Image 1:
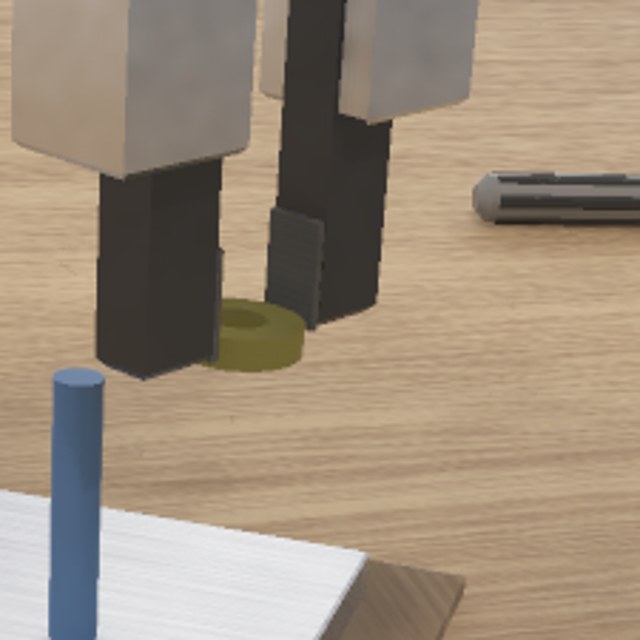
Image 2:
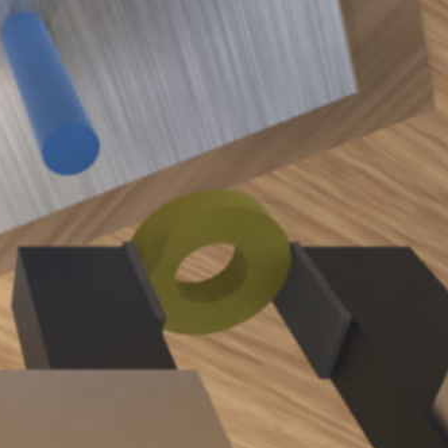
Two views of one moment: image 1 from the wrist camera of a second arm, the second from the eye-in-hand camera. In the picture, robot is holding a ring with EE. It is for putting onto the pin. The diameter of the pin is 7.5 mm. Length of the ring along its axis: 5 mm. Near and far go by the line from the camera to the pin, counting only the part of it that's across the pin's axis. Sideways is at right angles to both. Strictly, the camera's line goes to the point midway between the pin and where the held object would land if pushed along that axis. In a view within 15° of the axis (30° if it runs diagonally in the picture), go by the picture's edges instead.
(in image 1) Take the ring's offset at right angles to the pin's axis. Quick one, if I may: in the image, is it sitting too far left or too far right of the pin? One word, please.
right
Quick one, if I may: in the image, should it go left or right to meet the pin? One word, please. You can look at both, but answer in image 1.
left
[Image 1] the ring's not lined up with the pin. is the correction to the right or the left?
to the left
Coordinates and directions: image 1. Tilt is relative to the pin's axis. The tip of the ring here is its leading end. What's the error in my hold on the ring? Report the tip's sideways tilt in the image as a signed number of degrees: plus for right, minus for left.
-2°
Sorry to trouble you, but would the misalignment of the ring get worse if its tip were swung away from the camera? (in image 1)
No
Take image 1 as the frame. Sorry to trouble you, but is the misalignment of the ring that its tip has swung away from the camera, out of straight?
No
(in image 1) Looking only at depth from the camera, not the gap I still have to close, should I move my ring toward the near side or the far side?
Toward the near side.
